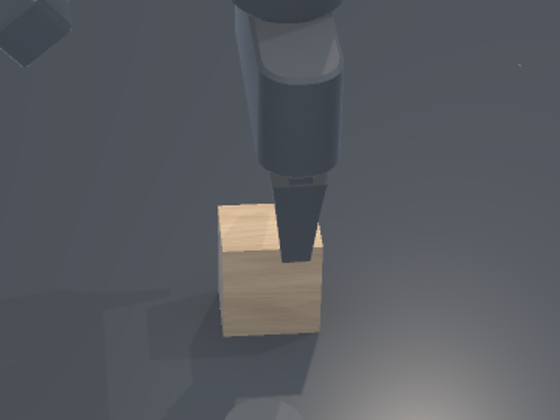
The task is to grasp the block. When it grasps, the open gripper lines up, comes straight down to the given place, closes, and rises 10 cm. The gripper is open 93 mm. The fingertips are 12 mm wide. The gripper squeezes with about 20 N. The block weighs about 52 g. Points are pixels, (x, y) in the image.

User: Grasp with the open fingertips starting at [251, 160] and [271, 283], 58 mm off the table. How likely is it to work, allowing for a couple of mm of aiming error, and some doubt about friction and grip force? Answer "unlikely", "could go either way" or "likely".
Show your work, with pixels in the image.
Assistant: Way in: clear.
Between the pads: nothing. They close 5 mm short of it.
Answer: unlikely
